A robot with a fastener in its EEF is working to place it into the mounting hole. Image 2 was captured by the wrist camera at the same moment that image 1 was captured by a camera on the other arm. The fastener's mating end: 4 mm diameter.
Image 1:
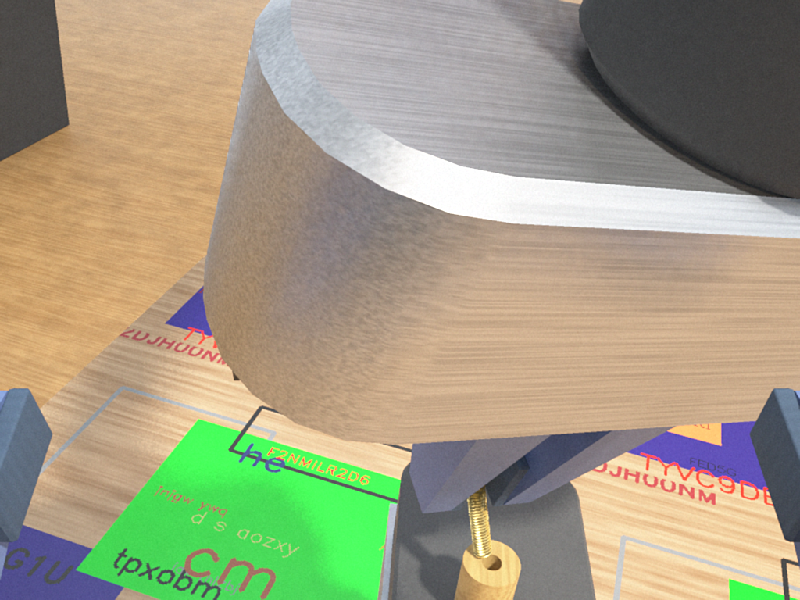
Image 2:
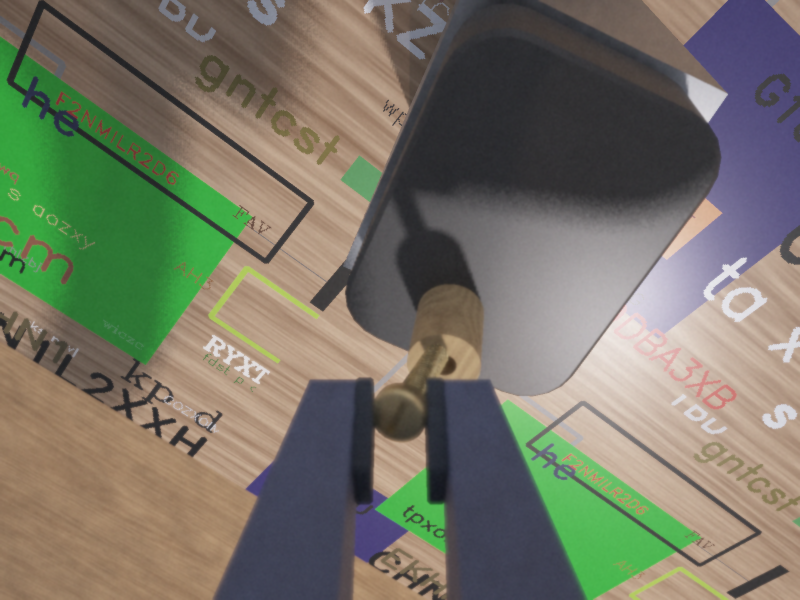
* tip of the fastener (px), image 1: (482, 552)
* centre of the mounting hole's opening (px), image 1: (491, 562)
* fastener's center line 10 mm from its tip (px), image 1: (478, 513)
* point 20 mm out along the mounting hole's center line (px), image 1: (507, 495)
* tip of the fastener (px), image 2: (436, 355)
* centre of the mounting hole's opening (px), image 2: (443, 365)
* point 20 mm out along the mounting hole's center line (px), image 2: (431, 450)
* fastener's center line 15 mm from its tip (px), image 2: (413, 390)
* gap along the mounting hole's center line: 0.7 mm
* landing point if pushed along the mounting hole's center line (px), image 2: (437, 352)
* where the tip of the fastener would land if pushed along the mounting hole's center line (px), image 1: (482, 554)
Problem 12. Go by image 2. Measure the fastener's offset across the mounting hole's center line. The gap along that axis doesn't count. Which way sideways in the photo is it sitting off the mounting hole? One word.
left
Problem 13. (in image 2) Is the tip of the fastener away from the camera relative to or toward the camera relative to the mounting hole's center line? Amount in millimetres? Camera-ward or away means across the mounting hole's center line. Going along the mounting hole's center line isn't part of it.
toward, 2.3 mm
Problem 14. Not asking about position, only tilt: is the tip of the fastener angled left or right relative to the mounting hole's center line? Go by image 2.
right
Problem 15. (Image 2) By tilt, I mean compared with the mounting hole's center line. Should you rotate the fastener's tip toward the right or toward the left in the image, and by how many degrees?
Toward the left, 9°
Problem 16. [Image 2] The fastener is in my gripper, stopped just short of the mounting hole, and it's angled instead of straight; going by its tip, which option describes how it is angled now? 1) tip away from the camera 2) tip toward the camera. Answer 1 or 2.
1
